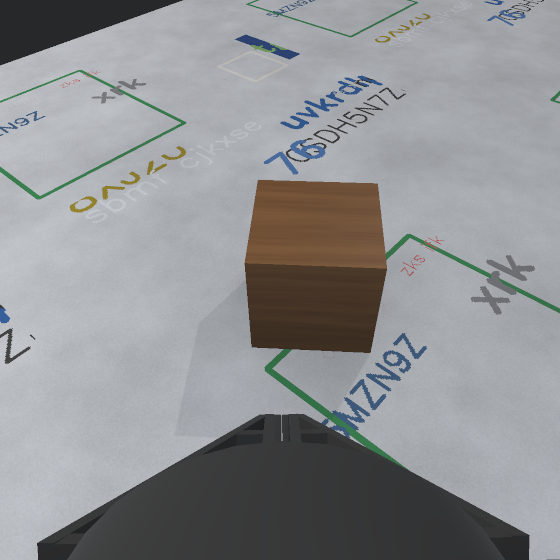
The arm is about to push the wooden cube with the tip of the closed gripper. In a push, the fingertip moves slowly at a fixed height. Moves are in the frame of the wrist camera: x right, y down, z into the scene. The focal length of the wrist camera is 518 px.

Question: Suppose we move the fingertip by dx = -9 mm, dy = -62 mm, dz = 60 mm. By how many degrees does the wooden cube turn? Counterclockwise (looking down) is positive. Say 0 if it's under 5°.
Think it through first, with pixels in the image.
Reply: The push goes from (281, 438) to (257, 233).
In the image, it goes mostly up.
The center of mass is at (314, 266). Projected to the push's height, it's at (315, 231).
The push's line passes left of the center of mass.
Pushing up, left of the center of mass, turns it clockwise.
Answer: -33

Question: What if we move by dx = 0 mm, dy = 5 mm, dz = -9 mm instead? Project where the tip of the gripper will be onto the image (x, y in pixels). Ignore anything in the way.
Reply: (282, 468)

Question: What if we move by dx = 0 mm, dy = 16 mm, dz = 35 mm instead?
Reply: (281, 452)

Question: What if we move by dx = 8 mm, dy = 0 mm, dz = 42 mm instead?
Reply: (303, 402)

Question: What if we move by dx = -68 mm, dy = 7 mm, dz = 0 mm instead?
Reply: (35, 464)

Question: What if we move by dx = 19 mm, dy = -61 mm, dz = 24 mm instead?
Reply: (340, 226)

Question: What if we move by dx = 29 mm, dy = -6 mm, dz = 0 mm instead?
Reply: (387, 416)
